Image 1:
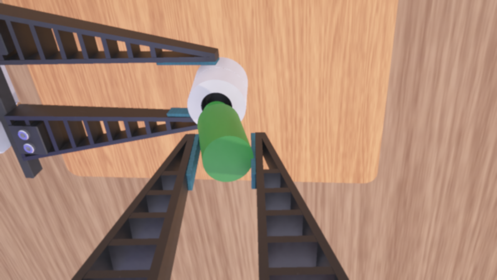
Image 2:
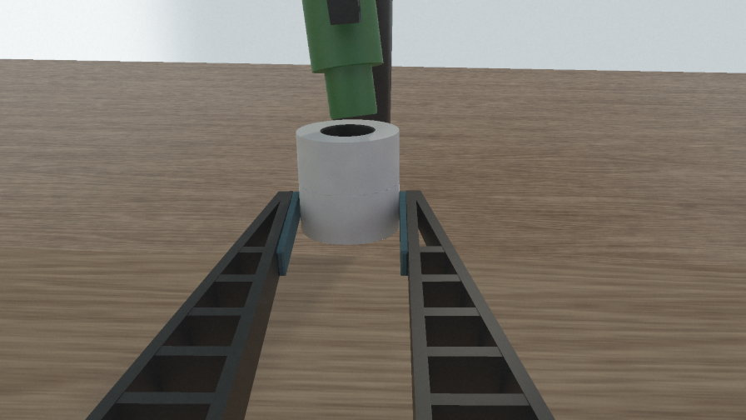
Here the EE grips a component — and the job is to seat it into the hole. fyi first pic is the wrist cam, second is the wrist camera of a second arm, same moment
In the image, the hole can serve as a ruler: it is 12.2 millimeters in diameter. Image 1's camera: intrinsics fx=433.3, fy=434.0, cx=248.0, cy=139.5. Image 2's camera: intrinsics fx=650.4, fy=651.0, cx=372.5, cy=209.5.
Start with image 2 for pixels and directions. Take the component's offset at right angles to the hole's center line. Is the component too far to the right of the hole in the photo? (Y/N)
Y
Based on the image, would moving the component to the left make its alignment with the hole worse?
No
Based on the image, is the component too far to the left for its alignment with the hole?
No
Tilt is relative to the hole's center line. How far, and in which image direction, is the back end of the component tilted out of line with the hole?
6° to the left
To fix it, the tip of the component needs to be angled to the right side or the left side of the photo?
It needs to be angled to the left side.
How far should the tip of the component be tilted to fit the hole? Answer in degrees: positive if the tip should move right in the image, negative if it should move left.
-6°
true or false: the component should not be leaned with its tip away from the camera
false
